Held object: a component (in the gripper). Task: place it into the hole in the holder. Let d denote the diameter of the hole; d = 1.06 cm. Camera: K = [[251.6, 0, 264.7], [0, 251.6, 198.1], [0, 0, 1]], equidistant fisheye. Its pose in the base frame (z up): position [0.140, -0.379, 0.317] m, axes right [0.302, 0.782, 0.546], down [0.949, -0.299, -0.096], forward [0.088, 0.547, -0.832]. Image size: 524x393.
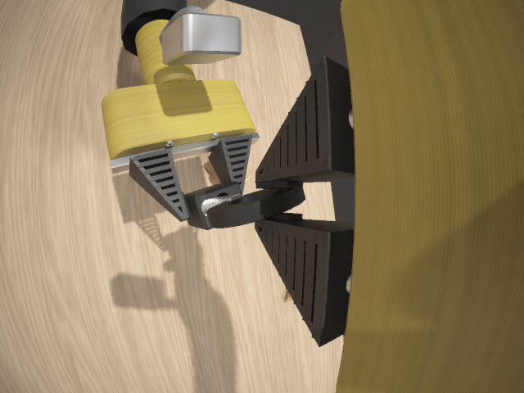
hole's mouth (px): [223, 201]
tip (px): [209, 207]
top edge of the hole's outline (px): [223, 192]
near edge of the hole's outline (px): [215, 201]
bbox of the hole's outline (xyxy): [215, 192, 231, 210]
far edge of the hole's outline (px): [231, 201]
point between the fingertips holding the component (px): [263, 200]
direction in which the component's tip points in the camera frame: [-0.58, 0.07, 0.81]
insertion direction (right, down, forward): [-0.58, 0.02, 0.81]
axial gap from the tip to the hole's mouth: 10.3 mm
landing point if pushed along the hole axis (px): [202, 207]
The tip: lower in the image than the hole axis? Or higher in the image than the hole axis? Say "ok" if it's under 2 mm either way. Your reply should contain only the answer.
lower
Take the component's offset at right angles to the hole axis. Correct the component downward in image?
No
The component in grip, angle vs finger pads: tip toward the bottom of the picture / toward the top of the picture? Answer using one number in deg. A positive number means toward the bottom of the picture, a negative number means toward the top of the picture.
4
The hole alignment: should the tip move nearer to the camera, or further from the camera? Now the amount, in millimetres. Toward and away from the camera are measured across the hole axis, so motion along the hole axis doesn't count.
further, 13.7 mm
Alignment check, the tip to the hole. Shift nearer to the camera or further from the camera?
further
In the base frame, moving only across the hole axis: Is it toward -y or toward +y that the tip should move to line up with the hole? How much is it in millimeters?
+y, 14.3 mm
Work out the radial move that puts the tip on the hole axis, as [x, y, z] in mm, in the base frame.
[0.7, 14.3, -0.3]
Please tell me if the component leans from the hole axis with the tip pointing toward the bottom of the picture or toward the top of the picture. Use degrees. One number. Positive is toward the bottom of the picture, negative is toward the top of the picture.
3
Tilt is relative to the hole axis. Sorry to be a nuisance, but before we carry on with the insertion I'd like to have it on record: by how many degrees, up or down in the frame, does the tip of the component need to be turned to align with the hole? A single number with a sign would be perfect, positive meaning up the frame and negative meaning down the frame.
+3°
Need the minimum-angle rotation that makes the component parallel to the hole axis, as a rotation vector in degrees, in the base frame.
[1, 3, 0]
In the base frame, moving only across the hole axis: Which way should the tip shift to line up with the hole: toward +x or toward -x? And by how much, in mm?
+x, 0.7 mm
